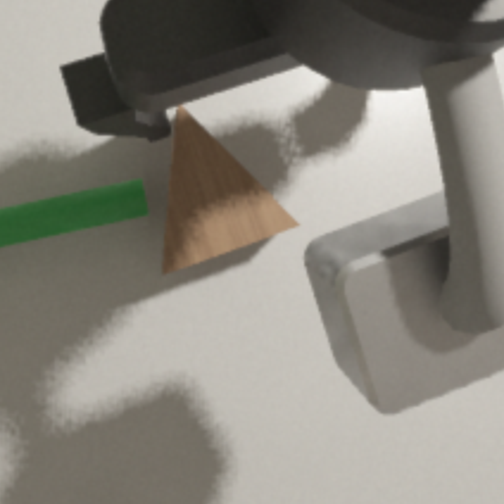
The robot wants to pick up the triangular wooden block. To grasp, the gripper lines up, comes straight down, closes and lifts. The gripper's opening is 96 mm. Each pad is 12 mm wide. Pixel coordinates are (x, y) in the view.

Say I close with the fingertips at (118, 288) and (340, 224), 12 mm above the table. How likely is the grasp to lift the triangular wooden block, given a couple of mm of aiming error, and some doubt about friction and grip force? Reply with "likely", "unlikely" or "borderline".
borderline
